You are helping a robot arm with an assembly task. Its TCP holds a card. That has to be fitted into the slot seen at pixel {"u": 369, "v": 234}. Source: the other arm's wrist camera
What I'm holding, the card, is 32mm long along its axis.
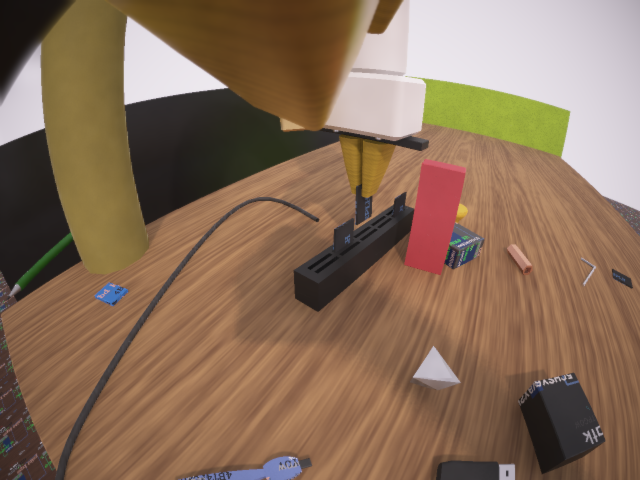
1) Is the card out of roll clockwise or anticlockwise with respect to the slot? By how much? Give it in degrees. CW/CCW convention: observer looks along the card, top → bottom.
Anticlockwise, 2 deg
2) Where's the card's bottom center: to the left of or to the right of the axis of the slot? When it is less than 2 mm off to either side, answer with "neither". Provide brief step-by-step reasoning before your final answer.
Bottom at [363, 220], slot at [369, 234]
Gap along the axis ≈ 11.2 mm
Pushed straight in, it lands at [362, 232]
Its miss has a component of 6.8 px to the left
Scale that way ≈ 1.18 px/mm
Offset = 6.8 / 1.18 = 5.8 mm
Answer: Left
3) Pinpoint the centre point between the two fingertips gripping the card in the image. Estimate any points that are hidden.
[364, 193]
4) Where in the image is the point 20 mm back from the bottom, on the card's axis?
[364, 197]
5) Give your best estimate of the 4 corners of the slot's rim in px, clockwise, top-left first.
[359, 239], [374, 228], [378, 229], [362, 240]
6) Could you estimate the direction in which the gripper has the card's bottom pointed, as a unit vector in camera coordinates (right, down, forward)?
[0.03, 0.90, 0.44]
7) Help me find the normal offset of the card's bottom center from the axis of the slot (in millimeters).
6.4 mm
